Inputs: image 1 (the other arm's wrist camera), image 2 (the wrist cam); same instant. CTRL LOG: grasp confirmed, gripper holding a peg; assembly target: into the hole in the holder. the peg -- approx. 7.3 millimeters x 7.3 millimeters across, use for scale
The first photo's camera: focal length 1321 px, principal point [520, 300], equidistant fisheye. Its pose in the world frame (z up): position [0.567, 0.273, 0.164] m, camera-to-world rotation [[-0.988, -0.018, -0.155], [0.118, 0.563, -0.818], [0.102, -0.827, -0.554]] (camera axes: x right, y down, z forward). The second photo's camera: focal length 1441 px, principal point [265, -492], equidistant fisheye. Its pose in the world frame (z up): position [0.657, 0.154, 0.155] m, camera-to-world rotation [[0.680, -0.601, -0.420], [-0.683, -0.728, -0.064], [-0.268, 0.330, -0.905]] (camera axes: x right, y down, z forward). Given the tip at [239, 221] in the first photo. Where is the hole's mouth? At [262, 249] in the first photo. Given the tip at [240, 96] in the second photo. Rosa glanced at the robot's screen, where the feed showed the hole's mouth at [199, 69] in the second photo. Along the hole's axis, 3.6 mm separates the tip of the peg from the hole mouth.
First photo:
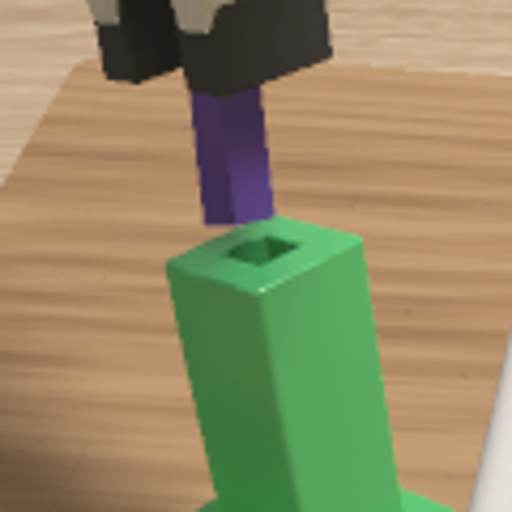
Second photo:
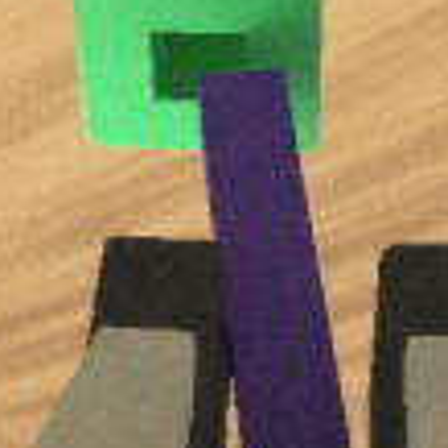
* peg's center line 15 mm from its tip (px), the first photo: [228, 117]
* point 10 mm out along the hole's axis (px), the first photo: [251, 183]
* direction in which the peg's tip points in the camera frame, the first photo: [0.09, 0.98, 0.18]
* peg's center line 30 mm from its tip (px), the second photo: [289, 418]
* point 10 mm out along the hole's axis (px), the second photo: [189, 150]
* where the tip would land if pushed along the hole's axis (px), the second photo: [242, 68]
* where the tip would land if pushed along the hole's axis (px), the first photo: [243, 245]
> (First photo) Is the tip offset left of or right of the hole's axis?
left
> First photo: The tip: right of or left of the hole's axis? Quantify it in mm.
left, 2.5 mm
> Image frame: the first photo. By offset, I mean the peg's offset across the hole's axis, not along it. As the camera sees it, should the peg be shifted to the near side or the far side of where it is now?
the near side
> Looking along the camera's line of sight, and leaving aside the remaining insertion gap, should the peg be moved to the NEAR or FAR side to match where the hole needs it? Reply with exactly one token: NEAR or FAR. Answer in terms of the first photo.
NEAR
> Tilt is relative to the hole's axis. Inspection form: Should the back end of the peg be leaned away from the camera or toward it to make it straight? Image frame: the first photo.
The back end should be leaned 15° toward the camera.
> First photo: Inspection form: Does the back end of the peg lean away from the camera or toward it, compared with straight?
The back end leans 15° away from the camera.
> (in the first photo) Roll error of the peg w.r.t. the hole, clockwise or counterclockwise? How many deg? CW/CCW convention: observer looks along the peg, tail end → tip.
0°
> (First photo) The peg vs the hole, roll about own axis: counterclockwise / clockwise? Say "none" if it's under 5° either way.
none
